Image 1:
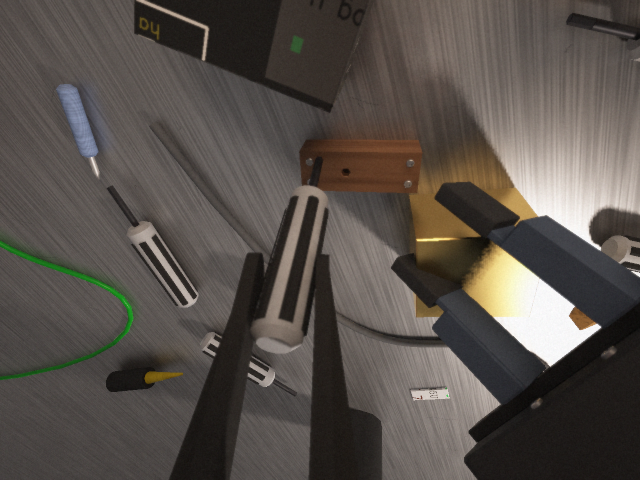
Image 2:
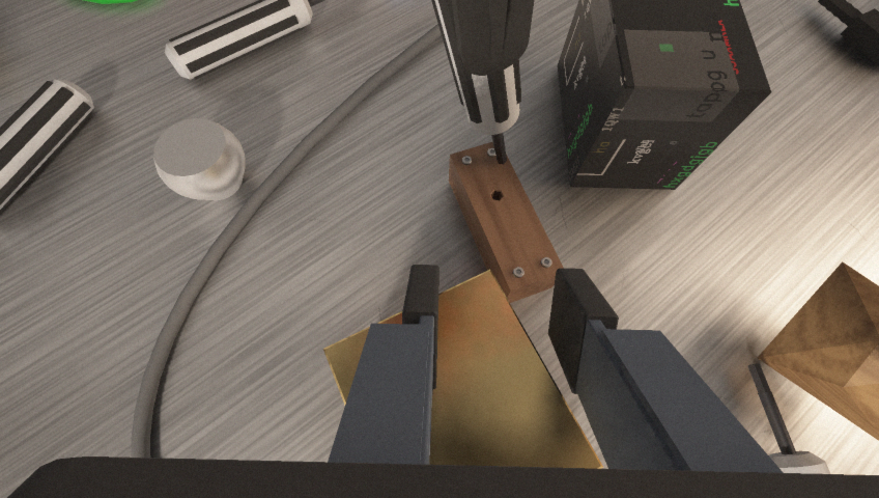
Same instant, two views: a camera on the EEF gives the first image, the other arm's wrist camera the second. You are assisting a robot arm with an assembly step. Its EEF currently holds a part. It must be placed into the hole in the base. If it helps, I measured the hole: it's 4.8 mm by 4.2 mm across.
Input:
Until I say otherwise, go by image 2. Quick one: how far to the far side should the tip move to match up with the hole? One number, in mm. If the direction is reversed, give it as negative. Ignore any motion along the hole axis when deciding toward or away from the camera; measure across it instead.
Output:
-15.8
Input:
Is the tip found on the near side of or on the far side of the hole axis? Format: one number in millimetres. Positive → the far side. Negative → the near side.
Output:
+15.8
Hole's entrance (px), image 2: [496, 195]
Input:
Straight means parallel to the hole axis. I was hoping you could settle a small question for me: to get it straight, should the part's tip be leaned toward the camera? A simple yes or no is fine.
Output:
Yes
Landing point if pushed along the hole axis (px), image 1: [319, 158]
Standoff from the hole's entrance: 1.5 mm
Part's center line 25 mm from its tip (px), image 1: [312, 189]
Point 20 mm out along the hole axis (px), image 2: [503, 167]
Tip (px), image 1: [319, 159]
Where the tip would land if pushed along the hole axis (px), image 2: [501, 162]
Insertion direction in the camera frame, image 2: [-0.01, 0.39, 0.92]
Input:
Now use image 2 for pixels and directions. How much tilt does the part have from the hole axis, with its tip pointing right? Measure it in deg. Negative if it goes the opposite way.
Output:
+12
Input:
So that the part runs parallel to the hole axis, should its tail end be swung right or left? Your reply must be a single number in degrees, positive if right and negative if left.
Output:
+12
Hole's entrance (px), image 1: [345, 172]
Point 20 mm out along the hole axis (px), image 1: [342, 188]
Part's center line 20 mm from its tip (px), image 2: [497, 133]
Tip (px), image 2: [501, 160]
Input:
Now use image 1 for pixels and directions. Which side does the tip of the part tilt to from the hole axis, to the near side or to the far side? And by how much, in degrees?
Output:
Near side, 14°
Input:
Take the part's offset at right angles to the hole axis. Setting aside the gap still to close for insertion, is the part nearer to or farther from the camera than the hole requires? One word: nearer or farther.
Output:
nearer
